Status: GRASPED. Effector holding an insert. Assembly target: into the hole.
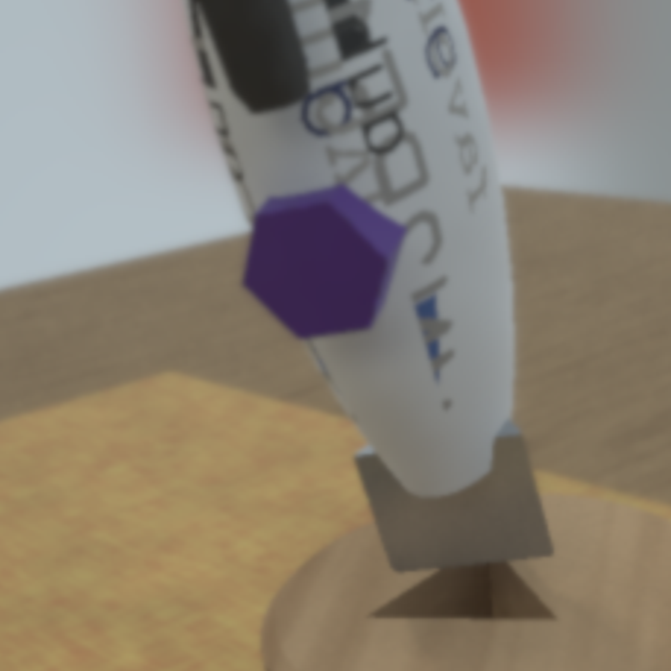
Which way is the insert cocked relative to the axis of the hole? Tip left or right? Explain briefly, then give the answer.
Tip at (482, 538)
30 mm back along its center line: (391, 234)
If it were straight, that would be at (455, 216)
The difference has a component of 65.0 px left
At about 12.19 px/mm, that's 65.0 / 12.19 = 5.3 mm
Its back end leans asin(5.3 / 30) = 10° that way, so its tip points right
So: right
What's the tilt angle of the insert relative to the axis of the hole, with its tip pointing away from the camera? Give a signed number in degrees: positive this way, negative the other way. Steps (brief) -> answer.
If it were straight, the insert would be seen about 63° from end-on
It's seen about 60° from end-on
Its back end leans 63 - 60 = 3° closer to the camera, so its tip points farther from the camera
So: 3
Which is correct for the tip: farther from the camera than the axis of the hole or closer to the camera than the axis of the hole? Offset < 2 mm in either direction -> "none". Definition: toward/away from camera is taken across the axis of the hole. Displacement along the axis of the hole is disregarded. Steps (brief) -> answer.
Tip at (482, 538), hole at (470, 590)
Gap along the axis ≈ 4.6 mm
Pushed straight in, it lands at (485, 582)
Its miss has a component of 7.2 px farther from the camera
Scale that way ≈ 5.21 px/mm
Offset = 7.2 / 5.21 = 1.4 mm
So: none
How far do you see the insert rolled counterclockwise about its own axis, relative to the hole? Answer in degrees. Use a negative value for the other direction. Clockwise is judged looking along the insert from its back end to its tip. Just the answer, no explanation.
-3
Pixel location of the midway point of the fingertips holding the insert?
(337, 34)
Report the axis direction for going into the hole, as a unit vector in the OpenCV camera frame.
[0.06, 0.88, 0.47]
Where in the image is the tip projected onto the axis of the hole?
(466, 546)
